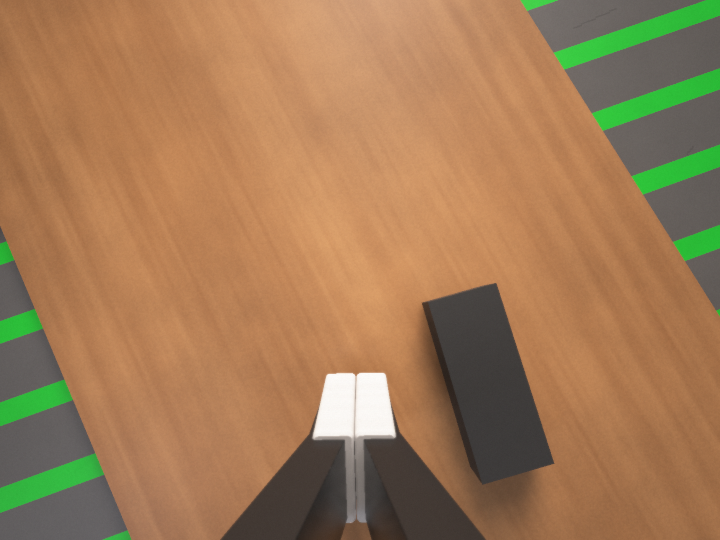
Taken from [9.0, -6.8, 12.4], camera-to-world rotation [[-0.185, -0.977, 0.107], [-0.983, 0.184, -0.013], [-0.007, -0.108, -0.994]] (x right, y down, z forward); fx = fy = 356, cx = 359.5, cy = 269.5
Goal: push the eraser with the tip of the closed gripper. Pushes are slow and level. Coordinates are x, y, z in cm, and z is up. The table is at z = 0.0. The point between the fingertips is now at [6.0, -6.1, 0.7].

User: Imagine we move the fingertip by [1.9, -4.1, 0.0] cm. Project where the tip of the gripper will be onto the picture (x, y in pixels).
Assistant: [469, 323]

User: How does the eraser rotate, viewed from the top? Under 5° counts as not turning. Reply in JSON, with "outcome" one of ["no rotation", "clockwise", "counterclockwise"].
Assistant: {"outcome": "clockwise"}

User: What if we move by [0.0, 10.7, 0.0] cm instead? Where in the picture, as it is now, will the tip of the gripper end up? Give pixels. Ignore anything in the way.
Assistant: [22, 471]

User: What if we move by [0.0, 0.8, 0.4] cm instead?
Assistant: [331, 416]

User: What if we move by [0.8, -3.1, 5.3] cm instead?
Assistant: [521, 408]

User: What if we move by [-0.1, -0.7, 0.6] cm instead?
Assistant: [378, 411]
